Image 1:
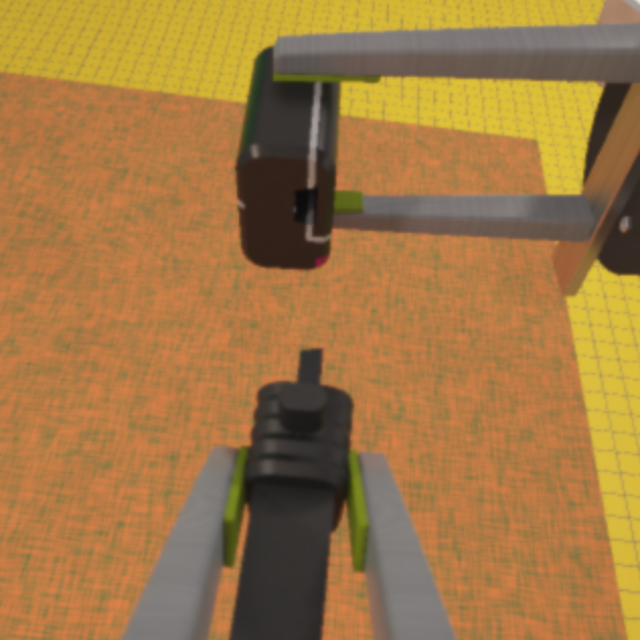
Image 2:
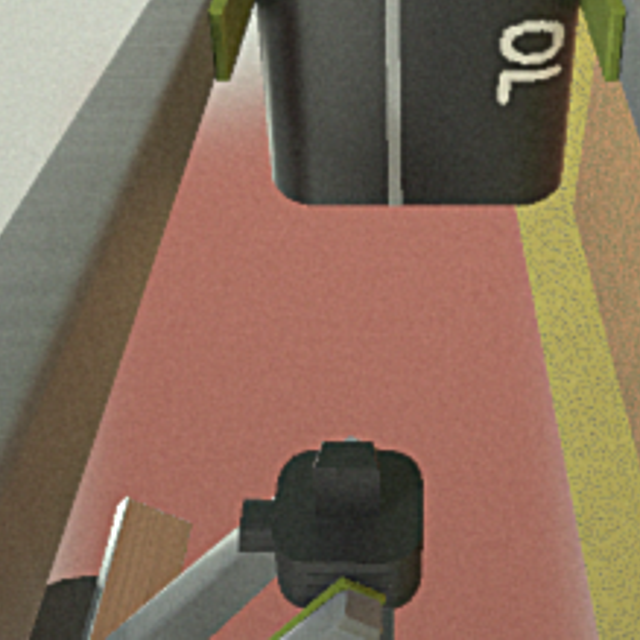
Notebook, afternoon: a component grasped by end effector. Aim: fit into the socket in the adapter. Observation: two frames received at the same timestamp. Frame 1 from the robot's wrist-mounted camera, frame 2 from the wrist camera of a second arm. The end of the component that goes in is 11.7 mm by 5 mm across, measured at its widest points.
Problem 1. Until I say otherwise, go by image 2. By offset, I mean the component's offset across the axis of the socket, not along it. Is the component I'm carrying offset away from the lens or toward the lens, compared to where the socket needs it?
It's offset toward the lens.
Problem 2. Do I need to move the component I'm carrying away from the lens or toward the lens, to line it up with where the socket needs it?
I need to move it away from the lens.
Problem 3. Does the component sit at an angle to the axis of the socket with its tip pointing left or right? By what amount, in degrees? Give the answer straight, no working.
1° right
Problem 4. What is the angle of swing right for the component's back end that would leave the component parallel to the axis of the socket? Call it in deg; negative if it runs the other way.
1
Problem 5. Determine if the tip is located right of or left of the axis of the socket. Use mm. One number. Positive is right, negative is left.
-8
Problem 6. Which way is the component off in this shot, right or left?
It's off to the left.
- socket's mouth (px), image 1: [305, 206]
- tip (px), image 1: [311, 363]
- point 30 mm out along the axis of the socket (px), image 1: [298, 284]
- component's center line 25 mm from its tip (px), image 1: [299, 459]
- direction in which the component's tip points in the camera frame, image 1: [0.11, -0.85, 0.51]
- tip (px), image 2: [346, 454]
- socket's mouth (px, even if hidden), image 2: [387, 176]
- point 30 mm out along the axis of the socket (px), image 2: [390, 311]
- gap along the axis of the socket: 62 mm
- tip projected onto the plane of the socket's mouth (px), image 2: [331, 199]
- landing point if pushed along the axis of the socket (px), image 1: [323, 183]
